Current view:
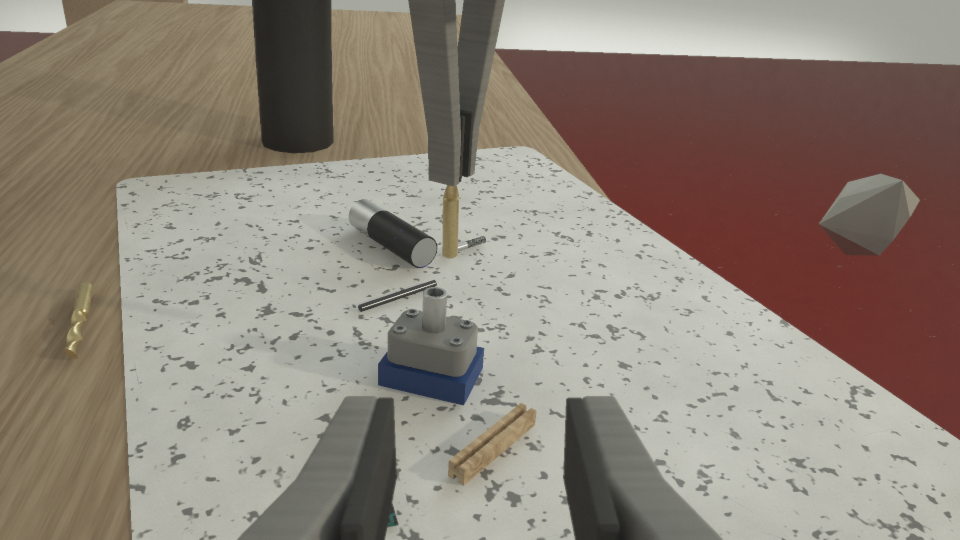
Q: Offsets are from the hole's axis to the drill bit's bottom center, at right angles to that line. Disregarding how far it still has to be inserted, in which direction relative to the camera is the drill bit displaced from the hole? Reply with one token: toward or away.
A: away

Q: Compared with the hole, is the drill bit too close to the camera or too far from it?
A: Too far

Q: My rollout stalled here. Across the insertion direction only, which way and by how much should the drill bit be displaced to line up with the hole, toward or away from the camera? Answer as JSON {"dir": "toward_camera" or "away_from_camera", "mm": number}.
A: {"dir": "toward_camera", "mm": 10}

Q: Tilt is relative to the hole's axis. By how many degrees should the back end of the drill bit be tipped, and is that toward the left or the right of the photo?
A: 2°, toward the right.

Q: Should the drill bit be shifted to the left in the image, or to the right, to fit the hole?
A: It should be shifted to the left.

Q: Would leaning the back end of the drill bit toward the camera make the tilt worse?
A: Yes

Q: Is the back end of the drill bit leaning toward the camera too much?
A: Yes

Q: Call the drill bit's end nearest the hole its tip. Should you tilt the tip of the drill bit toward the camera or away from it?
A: toward
